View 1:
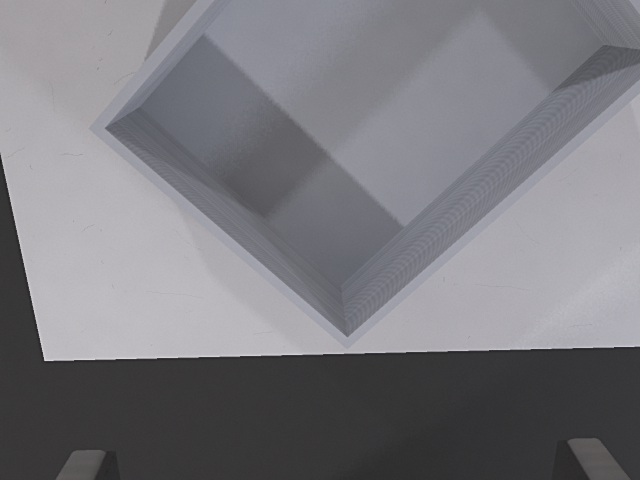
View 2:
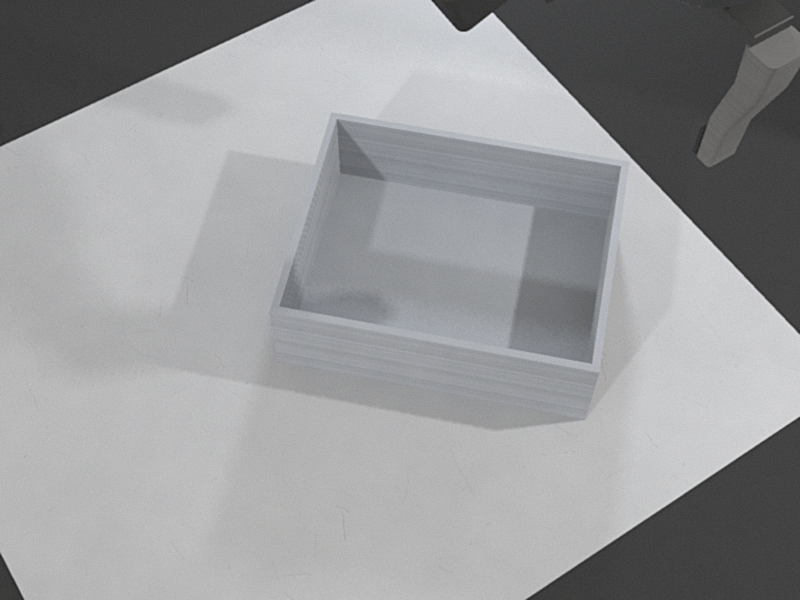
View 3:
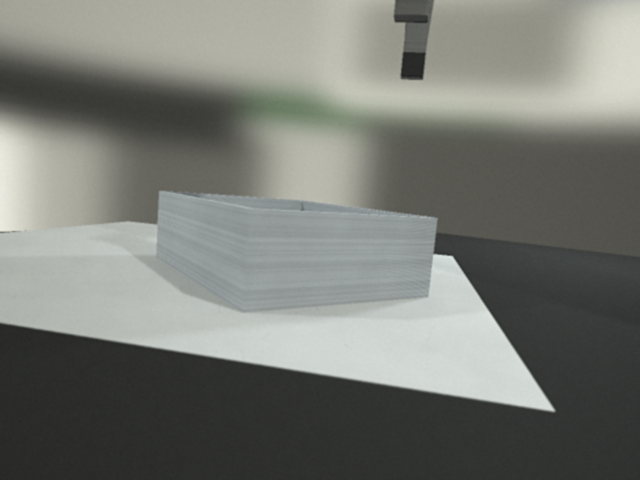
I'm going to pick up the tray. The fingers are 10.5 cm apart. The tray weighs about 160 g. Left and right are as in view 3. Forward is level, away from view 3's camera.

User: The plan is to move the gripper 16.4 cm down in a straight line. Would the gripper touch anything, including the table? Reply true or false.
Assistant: true
